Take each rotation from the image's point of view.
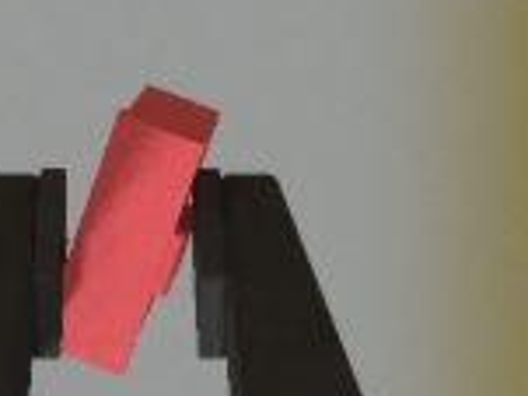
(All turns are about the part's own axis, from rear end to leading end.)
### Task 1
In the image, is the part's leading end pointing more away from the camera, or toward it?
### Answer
Away
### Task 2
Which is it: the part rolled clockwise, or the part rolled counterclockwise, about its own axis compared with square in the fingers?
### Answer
Clockwise
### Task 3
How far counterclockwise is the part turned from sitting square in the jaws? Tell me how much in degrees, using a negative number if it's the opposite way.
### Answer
-19
